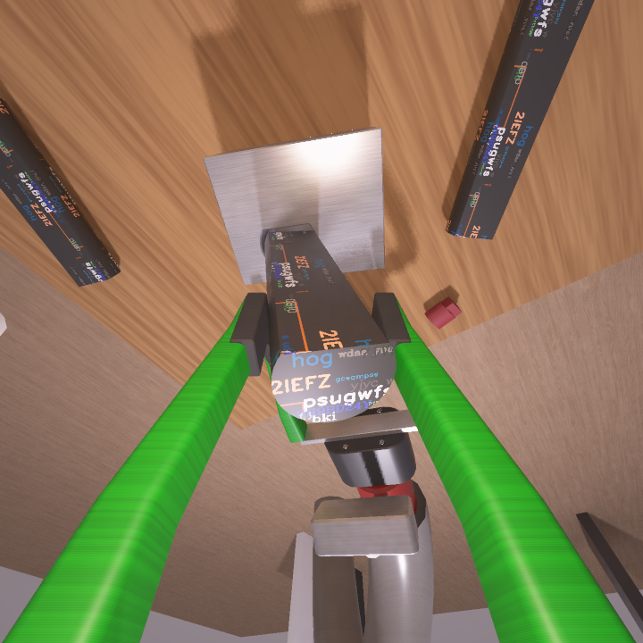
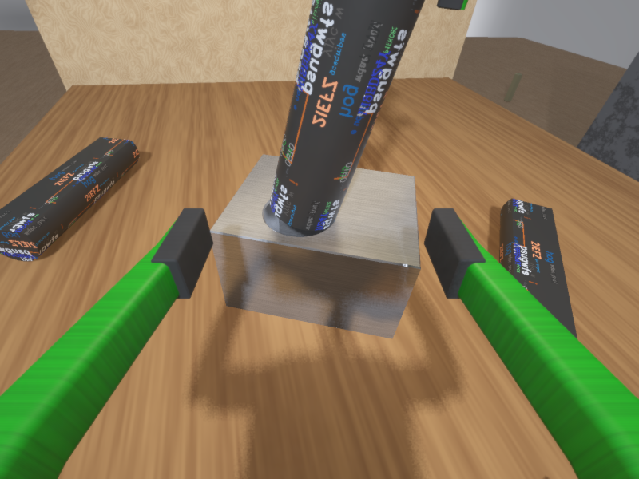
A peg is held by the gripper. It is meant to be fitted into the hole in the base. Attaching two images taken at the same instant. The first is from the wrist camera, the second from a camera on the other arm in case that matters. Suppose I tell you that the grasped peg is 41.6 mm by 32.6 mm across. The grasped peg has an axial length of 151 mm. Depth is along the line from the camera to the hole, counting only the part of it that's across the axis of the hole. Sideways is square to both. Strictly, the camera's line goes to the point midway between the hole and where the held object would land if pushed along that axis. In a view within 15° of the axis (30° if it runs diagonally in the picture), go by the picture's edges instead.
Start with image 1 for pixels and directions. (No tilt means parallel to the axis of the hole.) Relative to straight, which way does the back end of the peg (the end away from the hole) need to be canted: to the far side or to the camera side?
Far side

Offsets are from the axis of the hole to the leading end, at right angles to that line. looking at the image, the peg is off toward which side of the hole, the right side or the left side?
the right side

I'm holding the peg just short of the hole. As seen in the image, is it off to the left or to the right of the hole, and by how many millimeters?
To the right, 2.9 mm

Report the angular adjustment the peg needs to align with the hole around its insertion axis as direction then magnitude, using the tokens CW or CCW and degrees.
CCW 8

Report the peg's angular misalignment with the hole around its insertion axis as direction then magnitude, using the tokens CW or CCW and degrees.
CW 8

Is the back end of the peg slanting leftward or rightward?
It slants rightward.
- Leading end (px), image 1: (292, 247)
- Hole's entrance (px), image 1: (289, 244)
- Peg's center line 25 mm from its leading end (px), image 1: (295, 257)
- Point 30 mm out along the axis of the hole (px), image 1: (283, 259)
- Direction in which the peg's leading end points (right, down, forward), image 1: [-0.18, -0.50, 0.85]
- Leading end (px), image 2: (303, 207)
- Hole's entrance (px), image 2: (299, 212)
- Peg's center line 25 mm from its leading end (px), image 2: (314, 172)
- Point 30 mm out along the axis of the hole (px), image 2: (300, 169)
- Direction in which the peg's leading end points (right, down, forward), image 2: [-0.27, 0.70, 0.66]
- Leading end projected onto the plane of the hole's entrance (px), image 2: (303, 213)
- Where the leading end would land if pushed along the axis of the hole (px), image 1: (292, 244)
